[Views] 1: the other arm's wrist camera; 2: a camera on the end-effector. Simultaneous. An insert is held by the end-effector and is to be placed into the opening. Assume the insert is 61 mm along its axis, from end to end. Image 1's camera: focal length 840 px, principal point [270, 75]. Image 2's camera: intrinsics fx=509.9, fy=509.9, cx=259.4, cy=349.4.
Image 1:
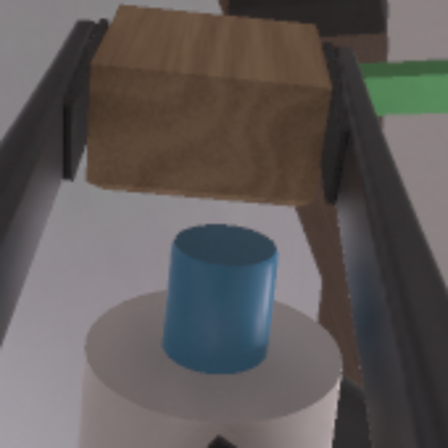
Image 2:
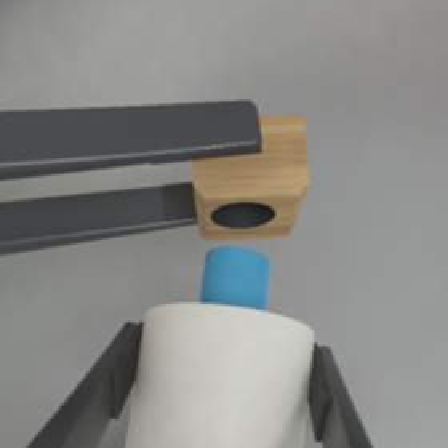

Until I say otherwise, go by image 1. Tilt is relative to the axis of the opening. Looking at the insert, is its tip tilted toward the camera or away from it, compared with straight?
away
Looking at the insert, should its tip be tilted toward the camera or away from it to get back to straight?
toward
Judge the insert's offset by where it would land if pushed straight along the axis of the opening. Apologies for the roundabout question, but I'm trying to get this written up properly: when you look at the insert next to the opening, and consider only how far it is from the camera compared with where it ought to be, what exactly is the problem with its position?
It's too close to the camera
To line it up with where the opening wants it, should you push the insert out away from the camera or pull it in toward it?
Push out
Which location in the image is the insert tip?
[225, 243]
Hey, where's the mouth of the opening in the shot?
[220, 168]
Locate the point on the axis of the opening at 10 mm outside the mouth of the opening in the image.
[214, 219]
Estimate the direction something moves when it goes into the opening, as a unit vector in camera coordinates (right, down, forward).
[0.12, -0.93, -0.36]
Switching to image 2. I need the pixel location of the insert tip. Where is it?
[238, 258]
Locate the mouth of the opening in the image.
[243, 216]
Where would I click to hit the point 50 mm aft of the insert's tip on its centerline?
[216, 440]
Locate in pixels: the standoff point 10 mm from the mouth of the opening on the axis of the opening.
[245, 249]
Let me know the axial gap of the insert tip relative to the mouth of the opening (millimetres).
13.4 mm
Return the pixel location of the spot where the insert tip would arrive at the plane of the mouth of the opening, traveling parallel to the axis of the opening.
[235, 213]
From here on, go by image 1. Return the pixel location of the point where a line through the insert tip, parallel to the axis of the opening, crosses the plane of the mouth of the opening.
[233, 175]
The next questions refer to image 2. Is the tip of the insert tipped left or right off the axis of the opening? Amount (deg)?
right, 10°
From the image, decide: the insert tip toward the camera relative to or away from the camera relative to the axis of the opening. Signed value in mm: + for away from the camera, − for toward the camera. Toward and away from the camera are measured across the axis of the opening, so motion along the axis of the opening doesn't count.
-2.4
